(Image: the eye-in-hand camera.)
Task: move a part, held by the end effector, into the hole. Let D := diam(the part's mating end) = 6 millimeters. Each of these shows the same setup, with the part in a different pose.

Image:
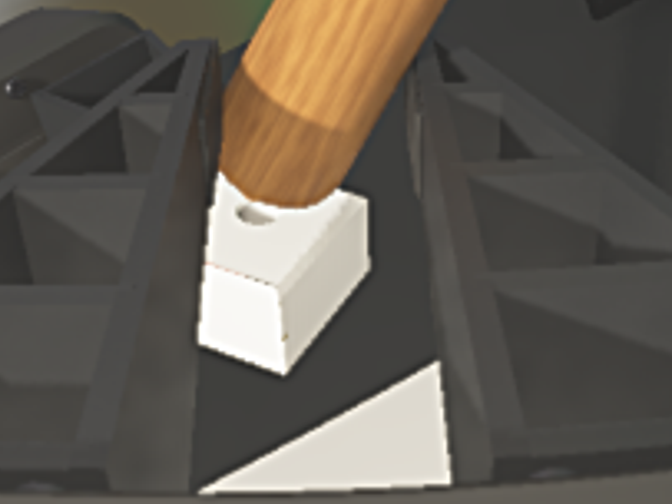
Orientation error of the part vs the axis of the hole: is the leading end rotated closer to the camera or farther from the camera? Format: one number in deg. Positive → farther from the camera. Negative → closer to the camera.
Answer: +21.6
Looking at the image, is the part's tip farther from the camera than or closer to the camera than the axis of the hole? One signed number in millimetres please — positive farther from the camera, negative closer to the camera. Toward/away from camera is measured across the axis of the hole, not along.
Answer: -4
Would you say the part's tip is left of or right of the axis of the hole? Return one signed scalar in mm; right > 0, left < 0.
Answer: -1
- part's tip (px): (253, 187)
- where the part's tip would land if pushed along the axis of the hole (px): (257, 224)

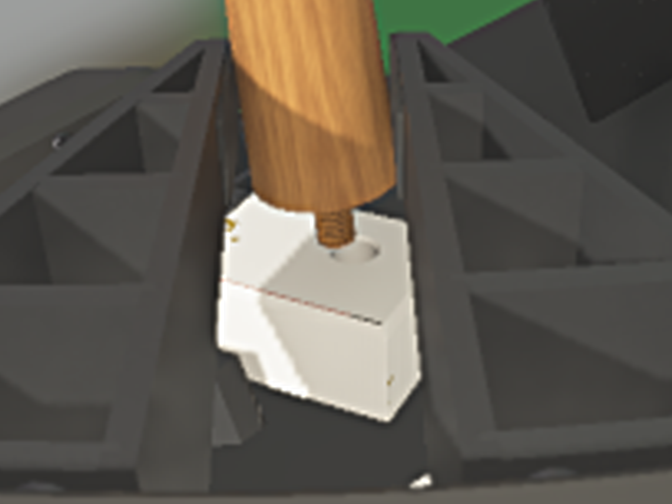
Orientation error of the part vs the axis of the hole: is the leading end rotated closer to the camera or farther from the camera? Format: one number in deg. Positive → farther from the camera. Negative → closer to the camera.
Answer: -1.2
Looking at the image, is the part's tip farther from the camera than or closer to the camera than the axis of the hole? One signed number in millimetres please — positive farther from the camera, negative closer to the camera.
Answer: -1
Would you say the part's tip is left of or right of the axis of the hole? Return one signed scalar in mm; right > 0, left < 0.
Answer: -2
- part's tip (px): (337, 238)
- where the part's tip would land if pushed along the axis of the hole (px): (337, 254)

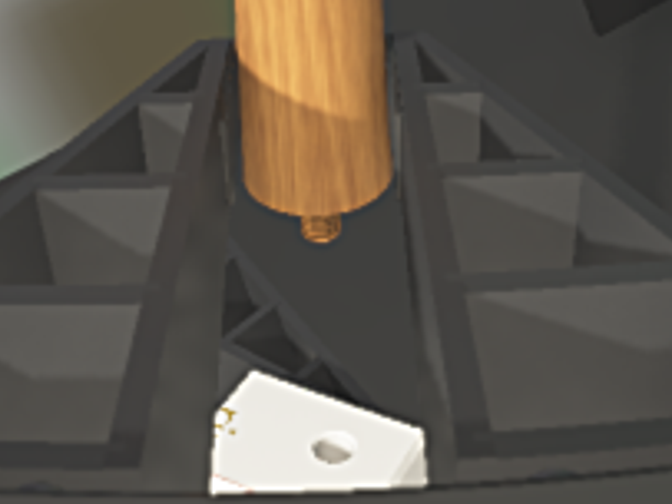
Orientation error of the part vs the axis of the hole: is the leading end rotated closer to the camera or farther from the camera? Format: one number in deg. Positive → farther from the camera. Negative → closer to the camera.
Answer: 0.0
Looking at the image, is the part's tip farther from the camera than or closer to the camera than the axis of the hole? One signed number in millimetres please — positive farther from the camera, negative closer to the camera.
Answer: 0
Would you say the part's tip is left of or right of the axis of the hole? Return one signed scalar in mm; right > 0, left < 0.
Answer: 0
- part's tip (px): (321, 230)
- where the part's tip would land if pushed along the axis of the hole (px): (334, 447)

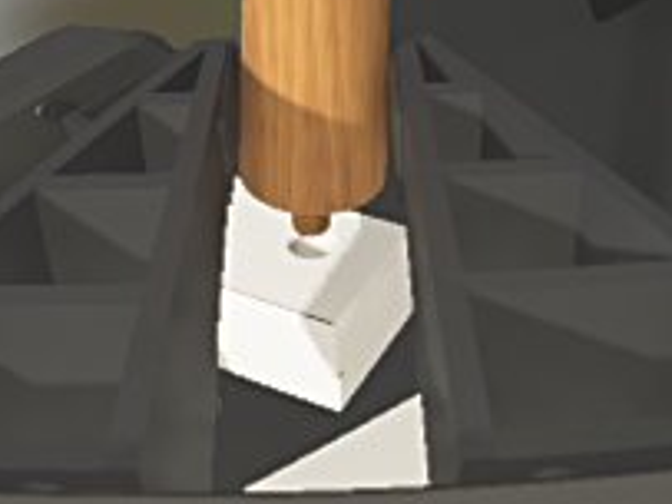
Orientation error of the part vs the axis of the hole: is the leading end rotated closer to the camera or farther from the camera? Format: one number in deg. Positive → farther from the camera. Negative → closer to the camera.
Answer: +2.8
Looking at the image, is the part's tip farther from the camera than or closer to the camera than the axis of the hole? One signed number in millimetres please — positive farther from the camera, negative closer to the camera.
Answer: -5
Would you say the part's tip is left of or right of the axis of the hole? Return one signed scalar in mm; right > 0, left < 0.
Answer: 0
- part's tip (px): (311, 226)
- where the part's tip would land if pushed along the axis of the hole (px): (313, 262)

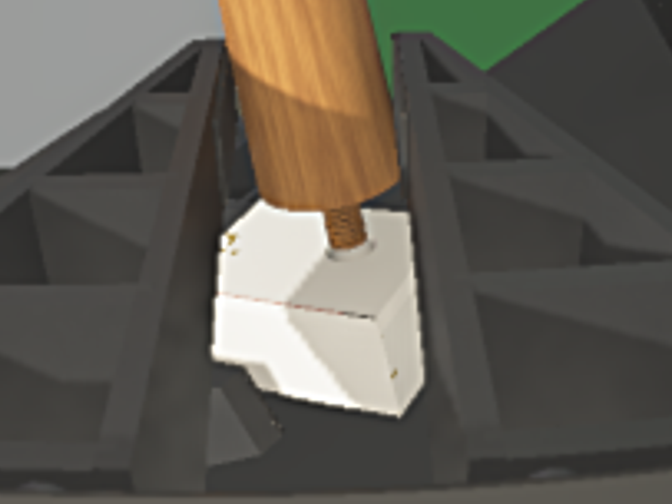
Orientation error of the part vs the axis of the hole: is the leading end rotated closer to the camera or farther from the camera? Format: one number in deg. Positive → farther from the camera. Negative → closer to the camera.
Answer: -3.6
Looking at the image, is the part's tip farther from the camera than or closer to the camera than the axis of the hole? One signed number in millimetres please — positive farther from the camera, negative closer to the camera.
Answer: -1
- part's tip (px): (348, 241)
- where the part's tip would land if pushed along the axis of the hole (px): (351, 252)

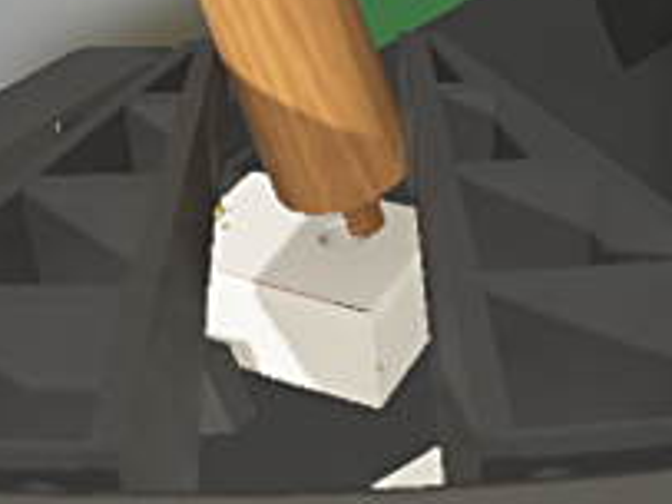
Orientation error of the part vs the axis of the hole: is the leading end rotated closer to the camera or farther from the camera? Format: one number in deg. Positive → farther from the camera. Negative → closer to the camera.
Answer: +0.7
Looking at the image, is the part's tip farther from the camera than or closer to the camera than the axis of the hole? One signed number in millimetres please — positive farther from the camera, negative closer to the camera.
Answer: 0
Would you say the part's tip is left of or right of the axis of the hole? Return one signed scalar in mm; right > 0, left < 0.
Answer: +4
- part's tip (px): (368, 226)
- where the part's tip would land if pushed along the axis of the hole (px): (368, 230)

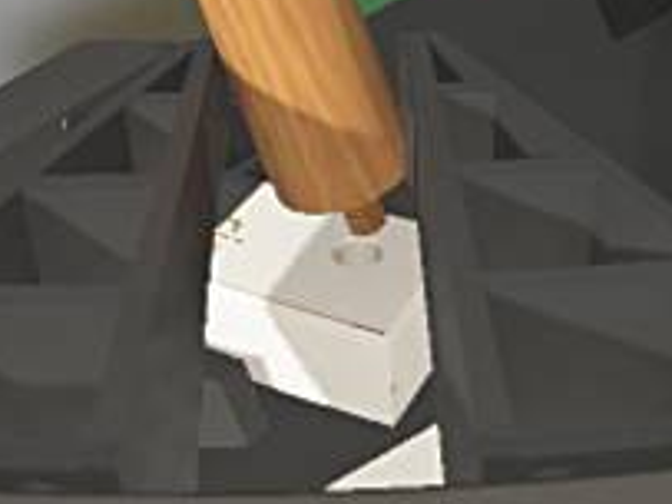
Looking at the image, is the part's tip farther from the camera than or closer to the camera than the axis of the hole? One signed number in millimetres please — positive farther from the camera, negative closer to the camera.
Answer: +1
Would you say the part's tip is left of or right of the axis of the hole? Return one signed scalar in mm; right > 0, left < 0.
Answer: +2
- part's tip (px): (368, 225)
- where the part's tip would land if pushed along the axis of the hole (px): (370, 245)
